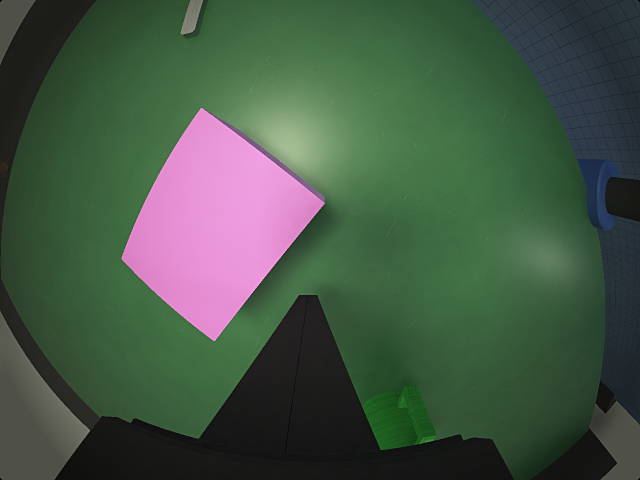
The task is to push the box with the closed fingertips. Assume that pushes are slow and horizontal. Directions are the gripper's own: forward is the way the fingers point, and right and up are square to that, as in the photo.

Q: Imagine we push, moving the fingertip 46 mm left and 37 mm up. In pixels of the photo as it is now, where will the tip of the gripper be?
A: (230, 242)

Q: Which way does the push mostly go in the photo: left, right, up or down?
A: left

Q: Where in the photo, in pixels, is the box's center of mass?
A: (221, 225)

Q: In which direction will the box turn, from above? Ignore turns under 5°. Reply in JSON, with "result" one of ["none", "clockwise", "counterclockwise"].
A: {"result": "none"}
